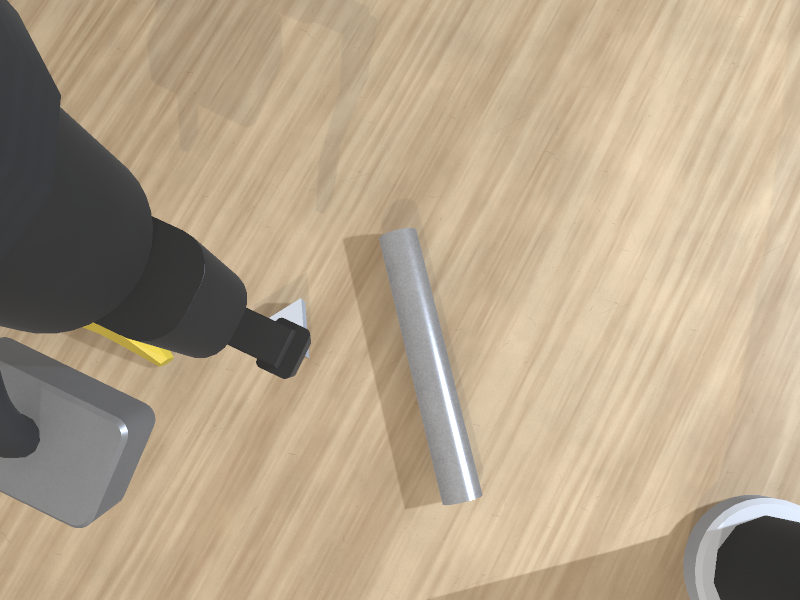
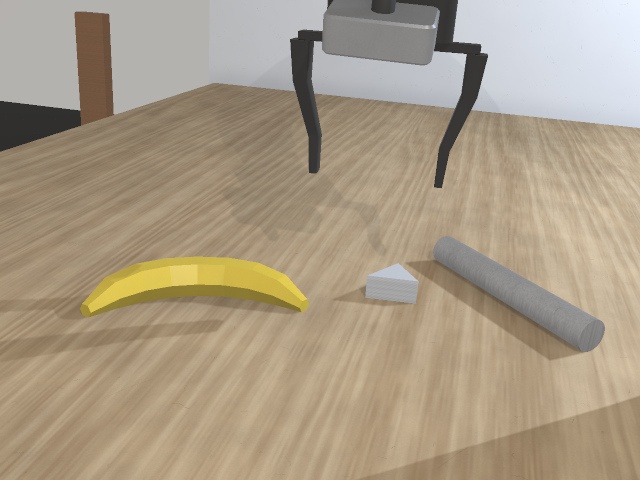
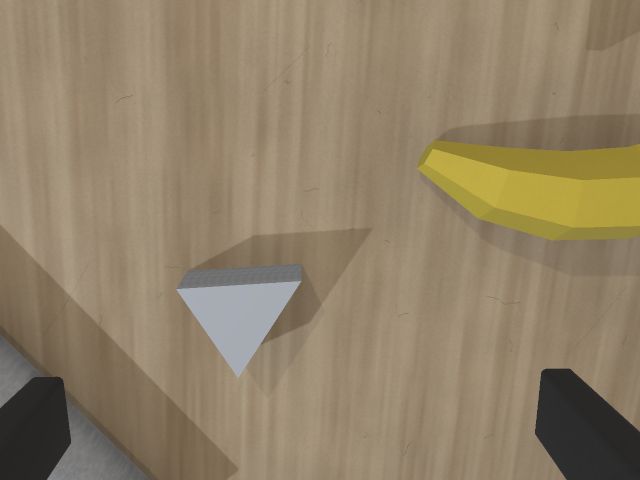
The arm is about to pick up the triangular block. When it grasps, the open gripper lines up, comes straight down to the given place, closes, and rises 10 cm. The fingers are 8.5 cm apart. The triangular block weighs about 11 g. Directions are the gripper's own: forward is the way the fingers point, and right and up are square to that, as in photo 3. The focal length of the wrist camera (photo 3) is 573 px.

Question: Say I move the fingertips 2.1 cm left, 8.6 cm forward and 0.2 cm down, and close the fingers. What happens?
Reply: It's held firmly, and lifts cleanly.

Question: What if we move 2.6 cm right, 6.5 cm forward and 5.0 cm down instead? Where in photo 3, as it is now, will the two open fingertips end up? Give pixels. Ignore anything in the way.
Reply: [252, 442] and [523, 436]

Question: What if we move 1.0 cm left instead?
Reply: [10, 413] and [483, 404]
